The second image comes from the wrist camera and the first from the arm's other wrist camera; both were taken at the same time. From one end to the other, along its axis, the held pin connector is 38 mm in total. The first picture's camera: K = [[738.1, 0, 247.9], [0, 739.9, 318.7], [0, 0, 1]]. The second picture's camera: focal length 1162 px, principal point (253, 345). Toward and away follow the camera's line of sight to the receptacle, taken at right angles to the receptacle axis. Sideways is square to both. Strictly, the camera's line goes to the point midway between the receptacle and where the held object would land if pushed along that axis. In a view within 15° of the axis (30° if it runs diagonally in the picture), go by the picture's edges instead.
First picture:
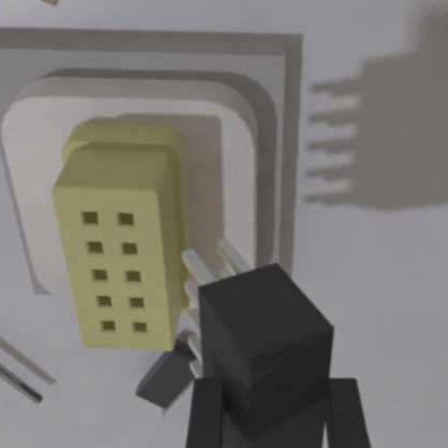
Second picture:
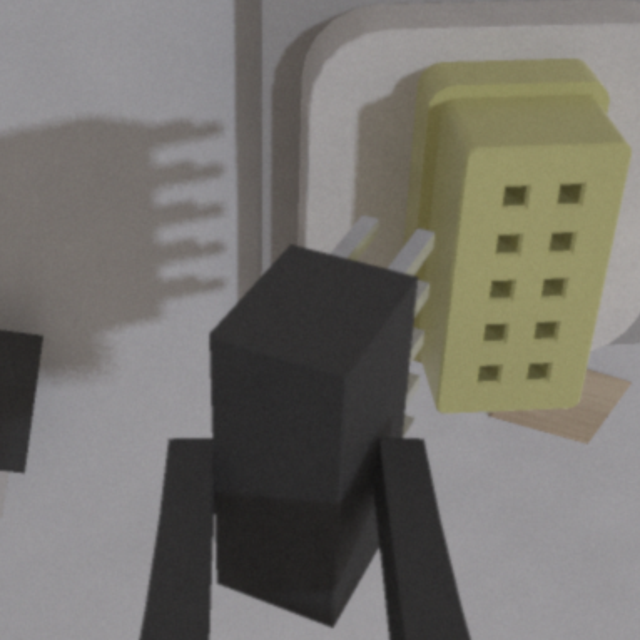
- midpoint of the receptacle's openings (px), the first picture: (116, 276)
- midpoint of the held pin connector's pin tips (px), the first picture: (207, 307)
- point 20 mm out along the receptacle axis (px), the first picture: (98, 333)
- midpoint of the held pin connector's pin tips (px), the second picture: (389, 327)
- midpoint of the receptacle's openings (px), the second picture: (527, 290)
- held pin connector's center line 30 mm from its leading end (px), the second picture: (301, 452)
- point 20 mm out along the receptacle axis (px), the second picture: (565, 370)
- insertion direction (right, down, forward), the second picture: [-0.07, -0.59, 0.81]
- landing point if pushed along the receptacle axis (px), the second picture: (379, 293)
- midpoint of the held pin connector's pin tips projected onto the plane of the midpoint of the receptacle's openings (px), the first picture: (211, 282)
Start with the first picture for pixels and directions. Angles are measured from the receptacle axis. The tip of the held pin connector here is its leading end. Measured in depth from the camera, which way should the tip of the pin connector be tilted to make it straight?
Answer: Toward the camera
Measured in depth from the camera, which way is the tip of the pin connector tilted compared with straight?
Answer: Away from the camera
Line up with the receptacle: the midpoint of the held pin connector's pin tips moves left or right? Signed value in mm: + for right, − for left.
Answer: -21.9
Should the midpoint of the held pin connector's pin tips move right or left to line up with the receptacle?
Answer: left
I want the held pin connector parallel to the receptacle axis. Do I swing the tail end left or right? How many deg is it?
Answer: left, 29°
